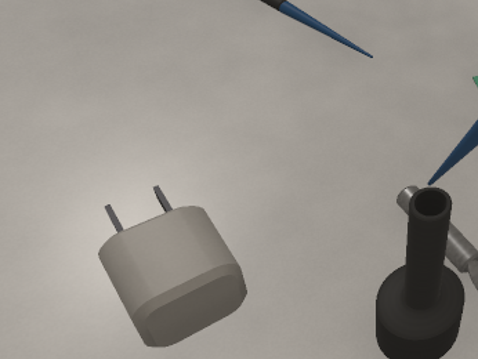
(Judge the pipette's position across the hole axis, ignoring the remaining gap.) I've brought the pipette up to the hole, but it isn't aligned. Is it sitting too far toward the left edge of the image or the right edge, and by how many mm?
The left edge, 1 mm
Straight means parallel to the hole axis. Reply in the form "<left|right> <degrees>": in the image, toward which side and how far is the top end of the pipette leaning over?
right 18.3
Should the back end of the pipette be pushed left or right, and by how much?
Left, 18.3°
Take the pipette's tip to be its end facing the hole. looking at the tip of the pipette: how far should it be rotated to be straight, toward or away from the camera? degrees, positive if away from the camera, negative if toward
-11.3°
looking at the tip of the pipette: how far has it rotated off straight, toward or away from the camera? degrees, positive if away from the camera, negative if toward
+11.3°
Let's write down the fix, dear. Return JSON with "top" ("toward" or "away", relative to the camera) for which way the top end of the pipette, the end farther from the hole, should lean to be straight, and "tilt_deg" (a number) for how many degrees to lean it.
{"top": "away", "tilt_deg": 11.3}
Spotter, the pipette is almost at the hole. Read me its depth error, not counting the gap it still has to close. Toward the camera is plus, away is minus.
-3 mm
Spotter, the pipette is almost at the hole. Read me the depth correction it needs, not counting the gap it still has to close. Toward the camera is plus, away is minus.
+3 mm
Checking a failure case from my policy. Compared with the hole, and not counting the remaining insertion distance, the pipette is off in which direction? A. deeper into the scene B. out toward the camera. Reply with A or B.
A
